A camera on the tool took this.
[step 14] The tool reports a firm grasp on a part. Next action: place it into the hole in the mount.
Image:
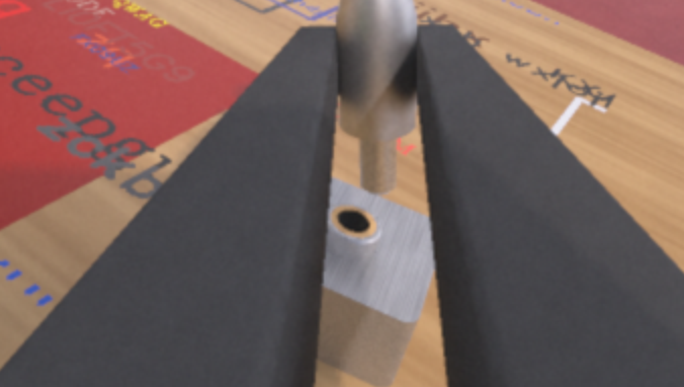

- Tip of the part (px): (378, 188)
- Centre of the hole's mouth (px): (353, 221)
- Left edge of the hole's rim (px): (337, 215)
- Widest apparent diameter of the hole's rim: 35 px
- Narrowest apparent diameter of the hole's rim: 21 px
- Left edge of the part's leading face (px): (365, 187)
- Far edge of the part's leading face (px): (380, 181)
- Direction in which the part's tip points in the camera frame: [0.03, 0.94, 0.34]
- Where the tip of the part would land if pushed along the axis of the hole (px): (349, 274)
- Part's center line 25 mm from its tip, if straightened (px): (427, 43)
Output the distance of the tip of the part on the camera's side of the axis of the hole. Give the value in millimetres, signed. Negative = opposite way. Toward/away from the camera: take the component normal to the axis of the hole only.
13
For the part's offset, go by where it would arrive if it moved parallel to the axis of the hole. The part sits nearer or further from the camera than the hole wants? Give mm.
Nearer, 13 mm.
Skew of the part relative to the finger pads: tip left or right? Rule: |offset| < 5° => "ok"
ok
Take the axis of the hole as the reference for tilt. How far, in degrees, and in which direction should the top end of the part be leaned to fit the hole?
17° to the right
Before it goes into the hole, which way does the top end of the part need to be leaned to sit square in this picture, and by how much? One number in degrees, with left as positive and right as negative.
-17°
